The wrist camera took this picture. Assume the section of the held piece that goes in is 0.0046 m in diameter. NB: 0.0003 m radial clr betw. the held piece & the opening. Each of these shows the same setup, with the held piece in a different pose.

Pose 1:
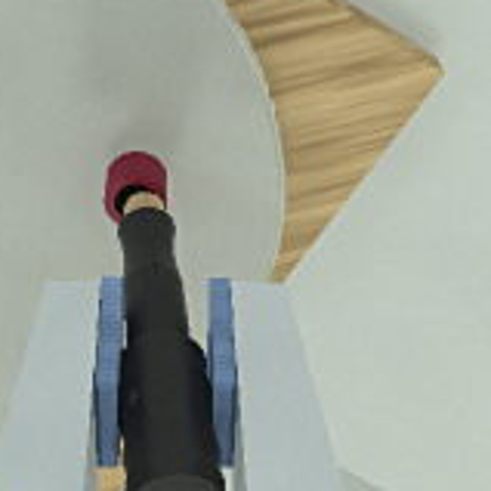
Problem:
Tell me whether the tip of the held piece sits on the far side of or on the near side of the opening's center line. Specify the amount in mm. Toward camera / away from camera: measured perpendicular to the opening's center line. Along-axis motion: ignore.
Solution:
far side, 0.5 mm

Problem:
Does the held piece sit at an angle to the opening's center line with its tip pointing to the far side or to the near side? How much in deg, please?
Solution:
near side, 3 deg

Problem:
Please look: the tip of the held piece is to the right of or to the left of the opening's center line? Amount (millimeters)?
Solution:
right, 1.0 mm
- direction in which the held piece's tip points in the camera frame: [-0.10, -0.65, 0.76]
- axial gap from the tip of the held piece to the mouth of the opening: 0.4 mm

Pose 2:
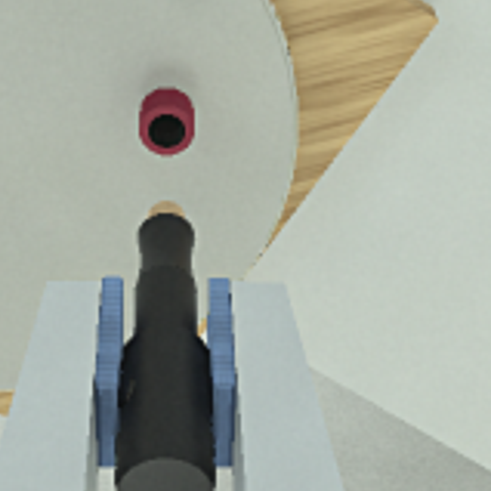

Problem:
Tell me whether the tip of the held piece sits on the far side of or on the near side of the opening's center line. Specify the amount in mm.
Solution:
0.0 mm

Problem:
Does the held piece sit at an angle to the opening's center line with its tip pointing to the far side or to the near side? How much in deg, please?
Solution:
0 deg

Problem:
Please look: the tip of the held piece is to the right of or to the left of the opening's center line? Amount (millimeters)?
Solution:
0.0 mm
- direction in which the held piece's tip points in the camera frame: [-0.02, -0.60, 0.80]
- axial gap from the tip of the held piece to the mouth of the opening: 22.7 mm

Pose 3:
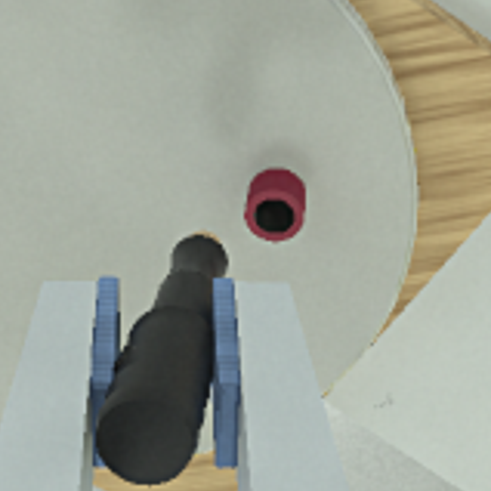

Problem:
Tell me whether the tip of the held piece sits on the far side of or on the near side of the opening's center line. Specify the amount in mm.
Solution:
far side, 1.3 mm

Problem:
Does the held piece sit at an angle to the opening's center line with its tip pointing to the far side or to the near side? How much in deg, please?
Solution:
far side, 11 deg

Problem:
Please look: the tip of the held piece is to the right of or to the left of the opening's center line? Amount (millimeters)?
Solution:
left, 8.0 mm
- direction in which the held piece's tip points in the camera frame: [0.11, -0.43, 0.90]
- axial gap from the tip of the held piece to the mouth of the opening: 8.1 mm
